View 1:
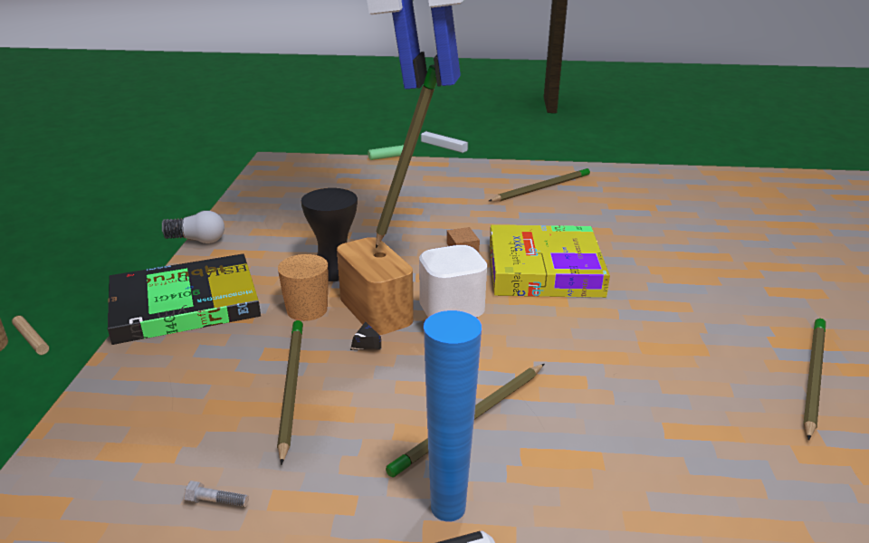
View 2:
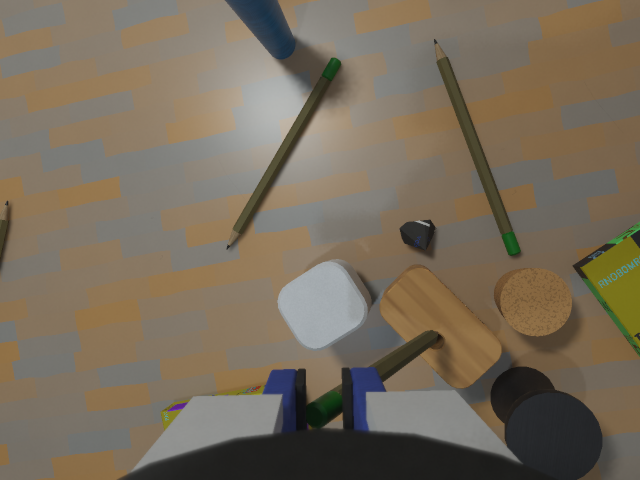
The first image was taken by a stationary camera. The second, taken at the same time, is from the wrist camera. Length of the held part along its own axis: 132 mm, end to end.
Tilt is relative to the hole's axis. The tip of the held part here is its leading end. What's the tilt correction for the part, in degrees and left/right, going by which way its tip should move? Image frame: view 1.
17.2° right
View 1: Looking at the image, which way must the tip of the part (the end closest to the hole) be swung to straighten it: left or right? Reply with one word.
right
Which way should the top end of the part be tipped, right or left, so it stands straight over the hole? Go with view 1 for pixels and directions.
It should be tipped left.
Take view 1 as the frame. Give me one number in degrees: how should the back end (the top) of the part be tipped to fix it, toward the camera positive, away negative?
-5.2°
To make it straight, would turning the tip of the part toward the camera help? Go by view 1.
Yes
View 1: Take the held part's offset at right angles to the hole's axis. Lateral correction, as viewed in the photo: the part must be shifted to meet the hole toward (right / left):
Right
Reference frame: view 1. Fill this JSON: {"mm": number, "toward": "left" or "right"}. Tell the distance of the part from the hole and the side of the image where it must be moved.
{"mm": 2, "toward": "right"}
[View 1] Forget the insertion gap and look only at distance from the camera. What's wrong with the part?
Too close to the camera.
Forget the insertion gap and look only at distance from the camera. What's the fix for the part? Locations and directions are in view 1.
Move it away from the camera.
